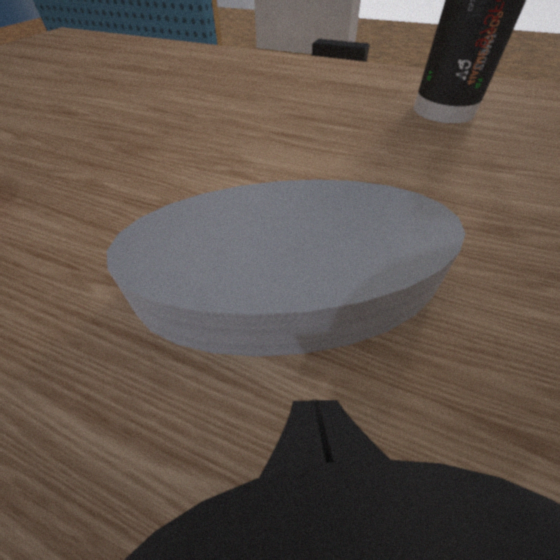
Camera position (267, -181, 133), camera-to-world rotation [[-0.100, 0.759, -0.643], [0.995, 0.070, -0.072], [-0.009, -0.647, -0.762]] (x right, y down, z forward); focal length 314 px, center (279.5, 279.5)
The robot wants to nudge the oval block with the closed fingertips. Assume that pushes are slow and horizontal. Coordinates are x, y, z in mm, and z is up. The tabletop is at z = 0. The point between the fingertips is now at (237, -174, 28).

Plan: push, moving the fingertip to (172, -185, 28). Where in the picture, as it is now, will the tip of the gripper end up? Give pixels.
(293, 269)

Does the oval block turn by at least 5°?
No.

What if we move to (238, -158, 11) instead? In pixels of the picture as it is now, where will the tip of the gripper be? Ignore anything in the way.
(356, 446)
